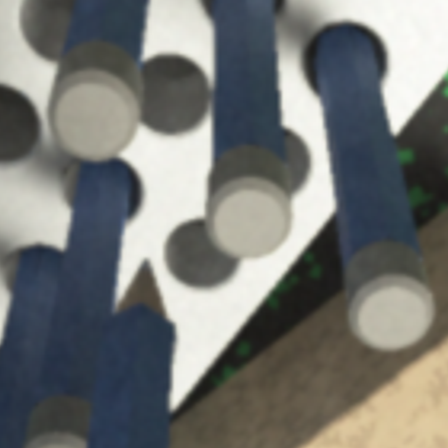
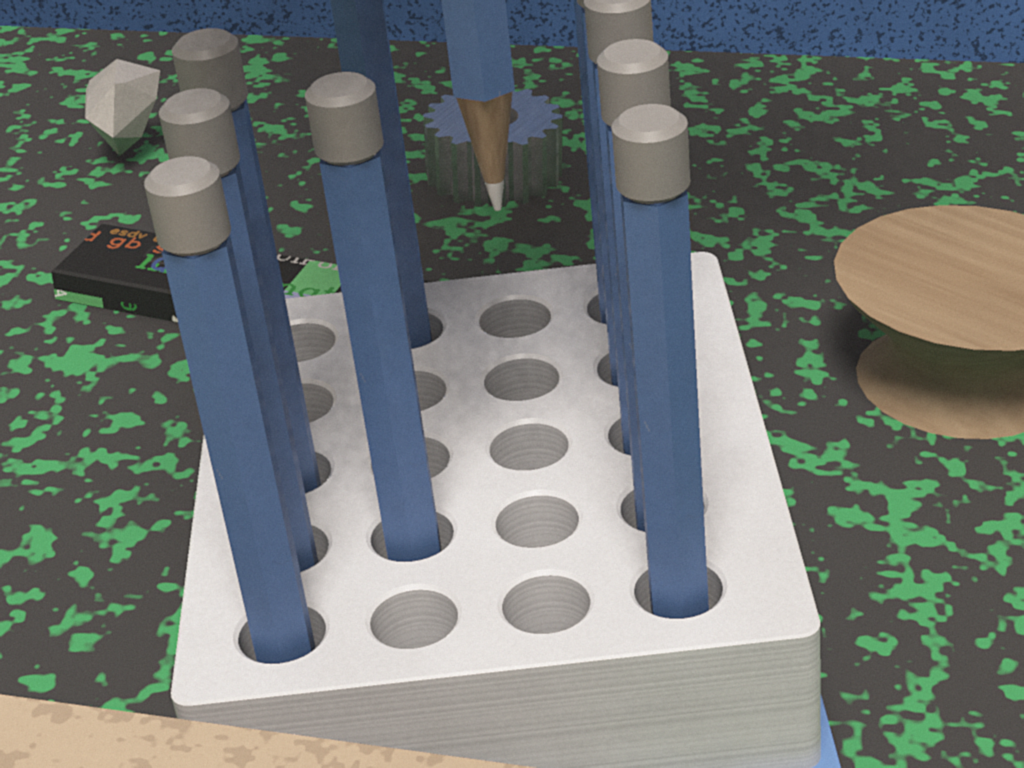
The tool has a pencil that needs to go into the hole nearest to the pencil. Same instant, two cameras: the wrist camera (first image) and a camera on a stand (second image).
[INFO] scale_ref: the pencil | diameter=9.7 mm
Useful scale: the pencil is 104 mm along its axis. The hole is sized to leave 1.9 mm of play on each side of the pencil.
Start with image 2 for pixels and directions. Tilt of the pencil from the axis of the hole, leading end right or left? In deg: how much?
0°
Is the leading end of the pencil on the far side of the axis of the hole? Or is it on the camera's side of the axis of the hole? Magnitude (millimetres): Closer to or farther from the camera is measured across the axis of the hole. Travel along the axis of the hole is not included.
far side, 1 mm
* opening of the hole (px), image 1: [169, 96]
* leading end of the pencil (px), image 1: [146, 260]
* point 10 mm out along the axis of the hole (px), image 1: [167, 120]
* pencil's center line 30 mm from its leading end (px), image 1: [134, 387]
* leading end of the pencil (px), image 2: [497, 208]
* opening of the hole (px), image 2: [536, 518]
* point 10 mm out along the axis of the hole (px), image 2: [531, 468]
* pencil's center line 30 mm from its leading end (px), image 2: [475, 14]
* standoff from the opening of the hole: 56 mm
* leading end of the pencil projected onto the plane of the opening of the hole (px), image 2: [532, 514]
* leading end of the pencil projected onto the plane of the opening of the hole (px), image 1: [161, 94]
